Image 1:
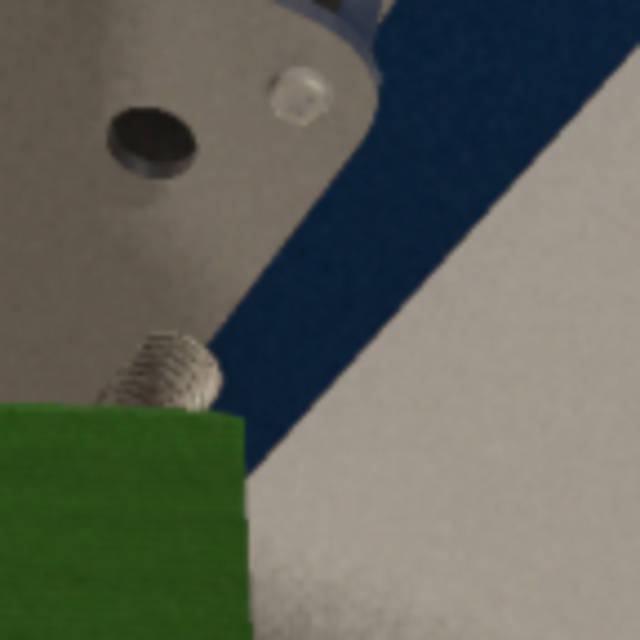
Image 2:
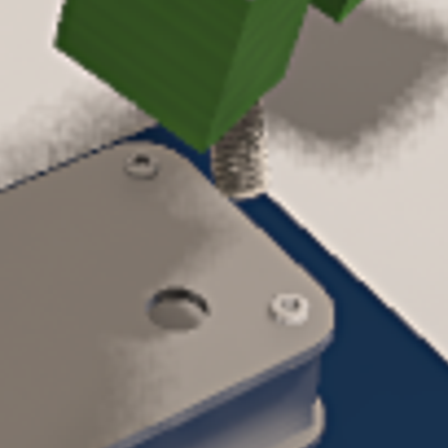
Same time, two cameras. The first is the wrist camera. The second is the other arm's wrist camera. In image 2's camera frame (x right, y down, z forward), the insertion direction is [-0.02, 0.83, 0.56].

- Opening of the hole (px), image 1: (151, 143)
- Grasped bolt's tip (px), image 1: (180, 366)
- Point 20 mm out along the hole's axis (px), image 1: (83, 341)
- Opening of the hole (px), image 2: (177, 309)
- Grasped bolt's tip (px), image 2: (243, 186)
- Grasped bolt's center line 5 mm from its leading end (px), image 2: (237, 143)
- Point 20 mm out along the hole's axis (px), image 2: (185, 171)
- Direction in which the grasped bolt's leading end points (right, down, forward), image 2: [0.13, 0.93, 0.35]
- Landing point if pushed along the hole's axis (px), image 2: (232, 332)
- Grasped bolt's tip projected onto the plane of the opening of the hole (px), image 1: (243, 152)
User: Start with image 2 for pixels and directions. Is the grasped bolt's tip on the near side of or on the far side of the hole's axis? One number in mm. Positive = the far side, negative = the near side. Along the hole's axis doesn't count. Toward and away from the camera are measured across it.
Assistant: -2.9
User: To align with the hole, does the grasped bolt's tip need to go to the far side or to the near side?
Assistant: Far side
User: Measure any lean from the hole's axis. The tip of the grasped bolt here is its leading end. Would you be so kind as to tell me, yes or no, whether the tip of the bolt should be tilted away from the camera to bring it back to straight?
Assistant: Yes
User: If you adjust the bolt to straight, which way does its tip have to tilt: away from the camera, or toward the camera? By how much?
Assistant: Away from the camera, 13 degrees
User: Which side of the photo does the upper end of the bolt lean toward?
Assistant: The left.
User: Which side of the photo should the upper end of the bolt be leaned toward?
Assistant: The right.
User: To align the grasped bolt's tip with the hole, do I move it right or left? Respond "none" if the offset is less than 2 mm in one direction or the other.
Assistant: Left
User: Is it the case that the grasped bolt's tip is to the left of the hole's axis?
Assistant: No
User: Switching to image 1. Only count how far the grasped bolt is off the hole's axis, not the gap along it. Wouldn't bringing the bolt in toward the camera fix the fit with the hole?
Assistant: No
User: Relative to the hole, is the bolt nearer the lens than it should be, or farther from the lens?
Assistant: Nearer
